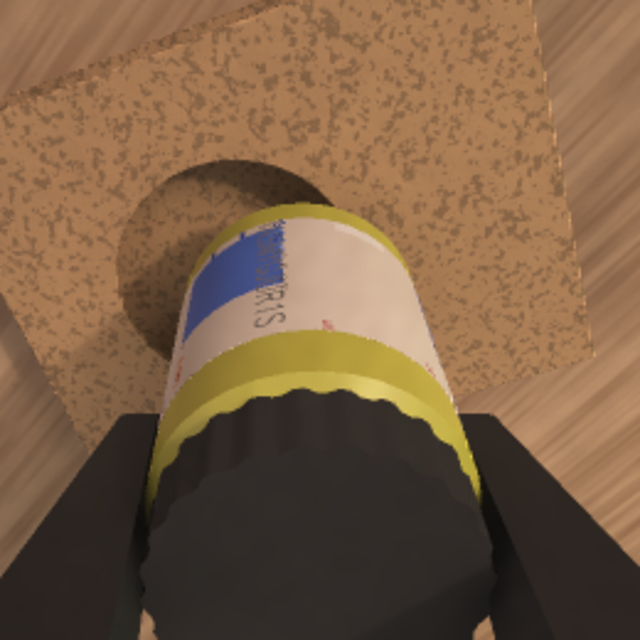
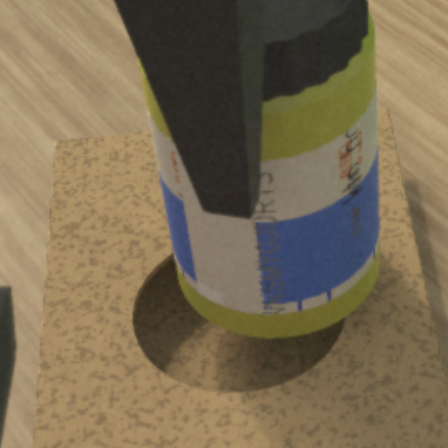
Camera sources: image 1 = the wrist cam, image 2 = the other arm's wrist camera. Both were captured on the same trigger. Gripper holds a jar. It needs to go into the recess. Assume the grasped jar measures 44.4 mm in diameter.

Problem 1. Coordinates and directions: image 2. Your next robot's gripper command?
Shift the jar 9.6 mm left and 9.3 mm closer to the camera. Then slide it straight in.
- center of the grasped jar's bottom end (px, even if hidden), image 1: [299, 310]
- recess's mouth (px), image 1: [236, 278]
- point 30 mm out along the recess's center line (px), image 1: [233, 355]
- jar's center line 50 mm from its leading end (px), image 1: [308, 461]
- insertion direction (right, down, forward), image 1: [0.00, -0.51, 0.86]
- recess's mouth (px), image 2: [238, 307]
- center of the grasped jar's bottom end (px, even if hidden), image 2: [278, 266]
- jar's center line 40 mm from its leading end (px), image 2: [264, 129]
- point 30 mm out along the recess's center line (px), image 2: [226, 207]
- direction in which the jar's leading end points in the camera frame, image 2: [0.11, 0.70, 0.71]
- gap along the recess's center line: 1.9 mm
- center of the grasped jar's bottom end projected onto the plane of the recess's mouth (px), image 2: [279, 272]
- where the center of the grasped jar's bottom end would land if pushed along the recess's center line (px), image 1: [298, 305]

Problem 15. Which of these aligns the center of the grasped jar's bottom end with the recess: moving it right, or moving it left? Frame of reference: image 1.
left
